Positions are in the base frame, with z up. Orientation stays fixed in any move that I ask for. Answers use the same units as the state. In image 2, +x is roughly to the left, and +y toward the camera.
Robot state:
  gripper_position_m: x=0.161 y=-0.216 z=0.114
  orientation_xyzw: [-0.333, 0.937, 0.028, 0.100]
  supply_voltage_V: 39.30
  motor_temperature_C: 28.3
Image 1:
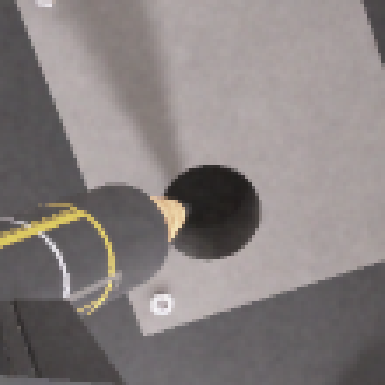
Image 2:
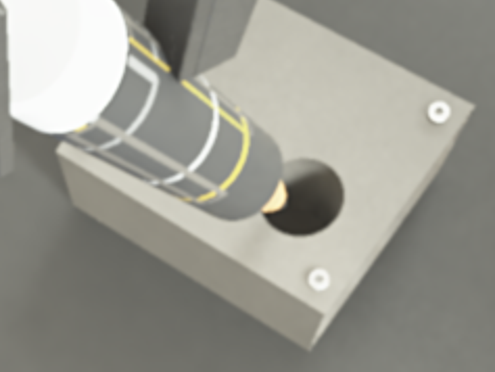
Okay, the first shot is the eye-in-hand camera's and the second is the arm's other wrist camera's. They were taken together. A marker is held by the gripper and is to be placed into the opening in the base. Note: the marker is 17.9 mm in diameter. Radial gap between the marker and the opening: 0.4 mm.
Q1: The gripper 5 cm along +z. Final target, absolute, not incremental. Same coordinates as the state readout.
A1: x=0.161 y=-0.216 z=0.164

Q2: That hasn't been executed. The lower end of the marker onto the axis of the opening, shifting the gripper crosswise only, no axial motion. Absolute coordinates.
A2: x=0.157 y=-0.218 z=0.114
